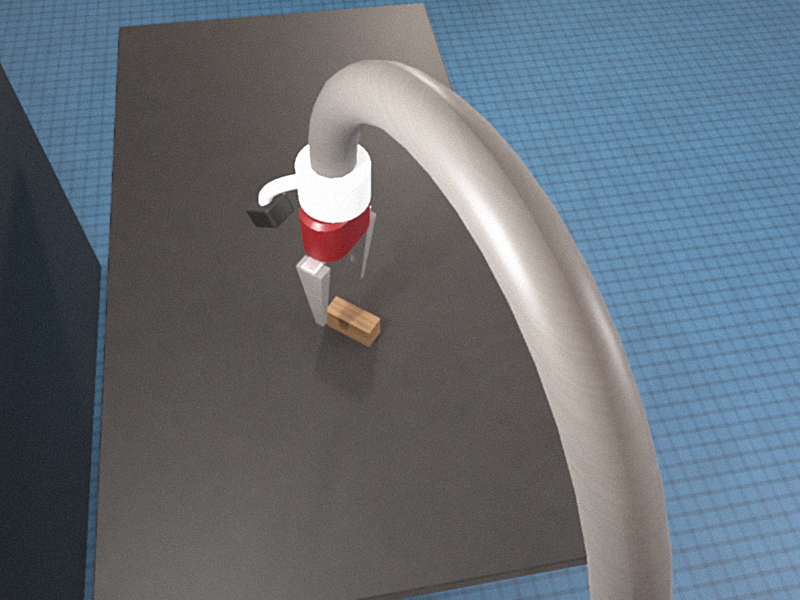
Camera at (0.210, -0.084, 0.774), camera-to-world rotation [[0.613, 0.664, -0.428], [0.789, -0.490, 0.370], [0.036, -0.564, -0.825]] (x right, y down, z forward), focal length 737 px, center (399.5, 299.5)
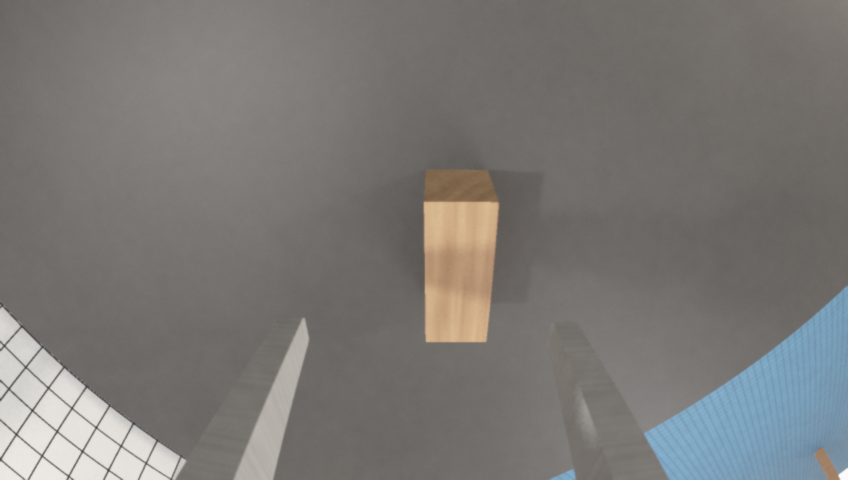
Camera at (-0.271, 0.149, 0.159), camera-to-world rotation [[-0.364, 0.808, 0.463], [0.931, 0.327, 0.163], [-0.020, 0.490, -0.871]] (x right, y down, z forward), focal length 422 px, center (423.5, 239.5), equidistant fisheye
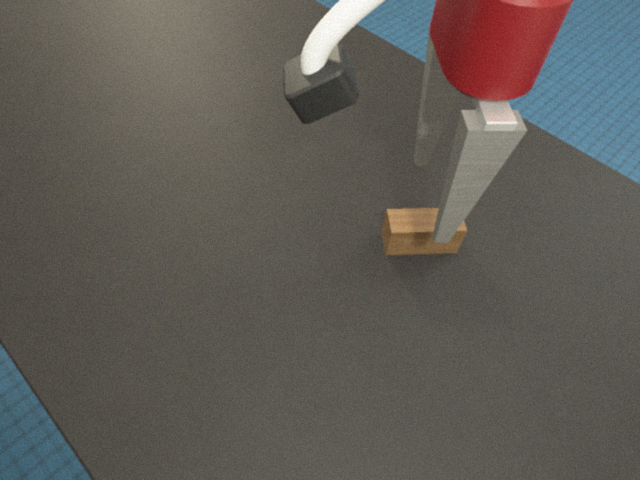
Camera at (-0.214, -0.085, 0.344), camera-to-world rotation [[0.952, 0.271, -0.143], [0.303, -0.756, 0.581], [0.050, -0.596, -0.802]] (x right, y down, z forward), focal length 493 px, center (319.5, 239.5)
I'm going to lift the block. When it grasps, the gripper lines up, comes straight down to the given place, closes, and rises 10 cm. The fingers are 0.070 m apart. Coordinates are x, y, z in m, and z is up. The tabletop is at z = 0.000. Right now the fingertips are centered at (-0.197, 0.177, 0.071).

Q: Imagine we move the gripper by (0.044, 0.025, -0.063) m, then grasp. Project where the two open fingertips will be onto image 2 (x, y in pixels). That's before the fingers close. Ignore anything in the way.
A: (371, 320) and (518, 322)

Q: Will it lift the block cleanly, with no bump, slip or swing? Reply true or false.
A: false
